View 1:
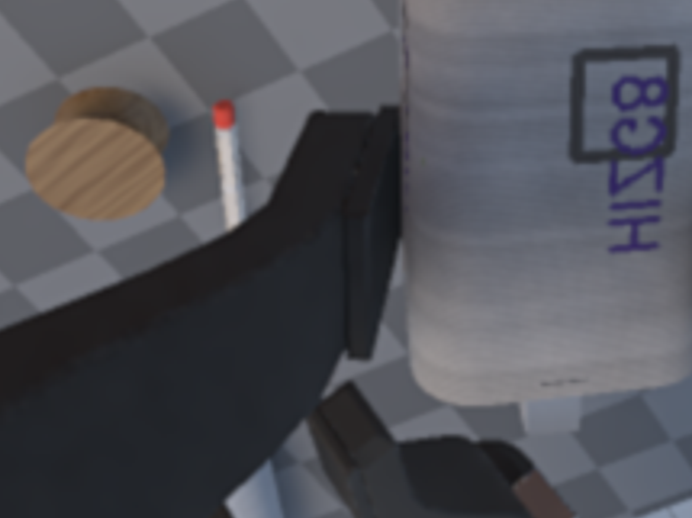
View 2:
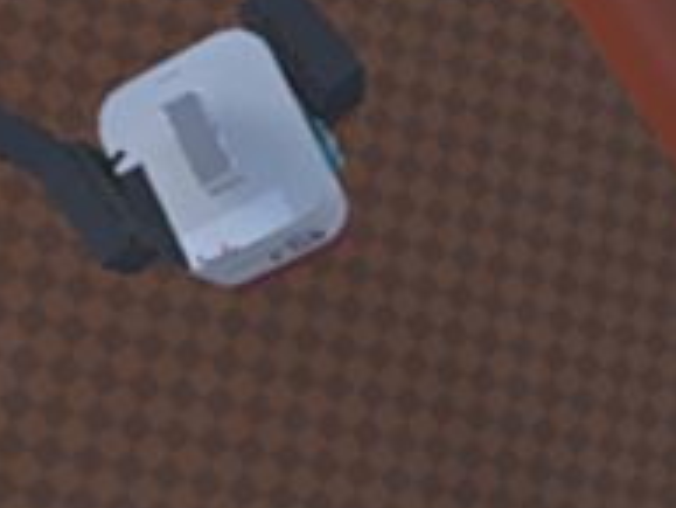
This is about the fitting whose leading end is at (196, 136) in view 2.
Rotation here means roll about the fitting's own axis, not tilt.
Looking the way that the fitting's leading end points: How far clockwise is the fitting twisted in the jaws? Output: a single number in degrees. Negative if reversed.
-11
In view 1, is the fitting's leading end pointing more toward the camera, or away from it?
Away
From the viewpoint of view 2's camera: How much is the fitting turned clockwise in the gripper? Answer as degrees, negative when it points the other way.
11
